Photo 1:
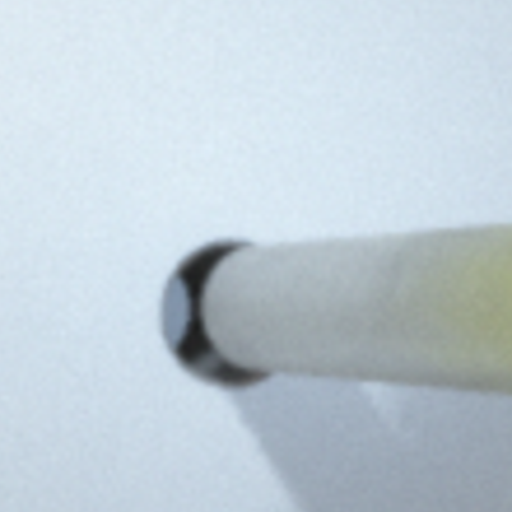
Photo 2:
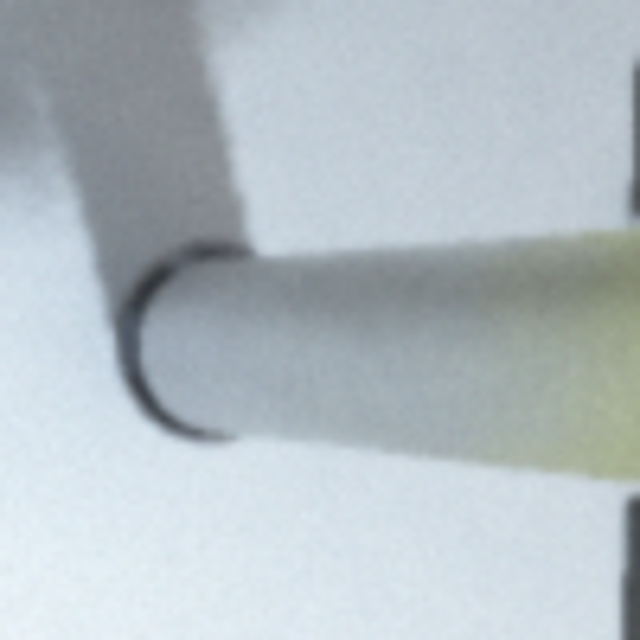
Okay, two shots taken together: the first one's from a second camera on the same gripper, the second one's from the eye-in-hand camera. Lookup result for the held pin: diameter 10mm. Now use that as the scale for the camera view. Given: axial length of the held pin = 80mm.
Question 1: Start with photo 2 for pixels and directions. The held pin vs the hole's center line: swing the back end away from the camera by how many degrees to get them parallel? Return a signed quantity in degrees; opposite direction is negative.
1
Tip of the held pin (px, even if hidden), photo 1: (256, 307)
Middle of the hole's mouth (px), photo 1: (231, 313)
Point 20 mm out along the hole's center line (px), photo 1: (322, 318)
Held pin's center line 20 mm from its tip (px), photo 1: (359, 308)
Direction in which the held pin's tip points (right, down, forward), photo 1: [-0.34, -0.02, 0.94]
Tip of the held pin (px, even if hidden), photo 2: (215, 345)
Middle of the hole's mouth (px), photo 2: (211, 342)
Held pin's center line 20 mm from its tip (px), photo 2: (345, 349)
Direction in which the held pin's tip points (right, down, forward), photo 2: [-0.29, -0.03, 0.96]
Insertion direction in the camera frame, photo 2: [-0.31, -0.03, 0.95]
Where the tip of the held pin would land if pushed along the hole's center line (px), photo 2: (194, 345)
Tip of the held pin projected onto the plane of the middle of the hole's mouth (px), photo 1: (242, 307)
